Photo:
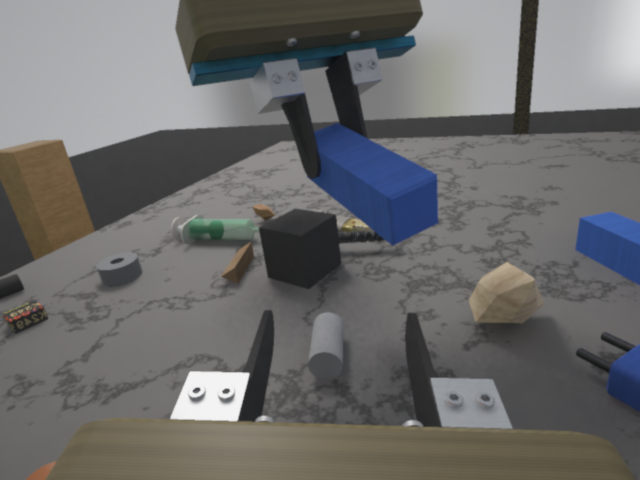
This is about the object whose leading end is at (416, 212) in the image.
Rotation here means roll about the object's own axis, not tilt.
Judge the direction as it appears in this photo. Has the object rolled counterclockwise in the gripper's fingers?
yes
